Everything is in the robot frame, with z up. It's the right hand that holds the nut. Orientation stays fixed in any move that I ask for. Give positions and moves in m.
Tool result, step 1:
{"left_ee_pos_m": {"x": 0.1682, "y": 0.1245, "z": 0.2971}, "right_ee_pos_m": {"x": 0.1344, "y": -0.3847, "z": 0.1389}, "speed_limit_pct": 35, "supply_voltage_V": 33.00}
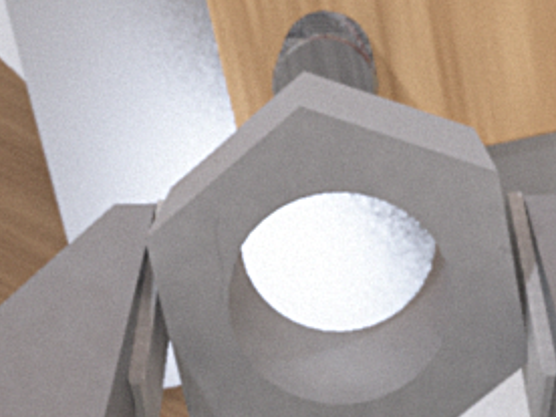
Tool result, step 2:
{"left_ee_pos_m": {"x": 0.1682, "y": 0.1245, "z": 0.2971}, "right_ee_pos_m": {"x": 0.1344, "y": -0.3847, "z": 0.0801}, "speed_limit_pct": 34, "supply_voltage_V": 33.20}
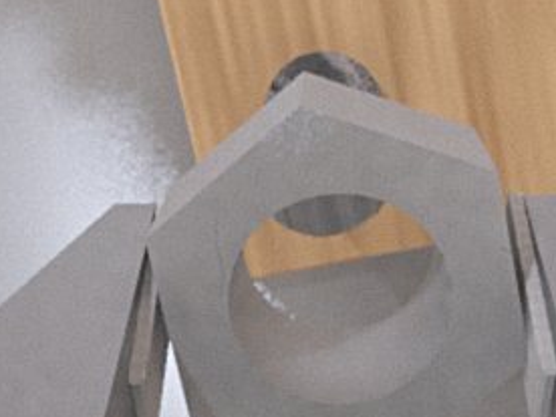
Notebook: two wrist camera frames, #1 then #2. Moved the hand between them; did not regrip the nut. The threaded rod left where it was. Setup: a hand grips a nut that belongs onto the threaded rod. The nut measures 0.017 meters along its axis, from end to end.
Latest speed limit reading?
34%

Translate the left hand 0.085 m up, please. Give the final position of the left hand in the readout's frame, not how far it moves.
{"x": 0.1682, "y": 0.1245, "z": 0.3821}
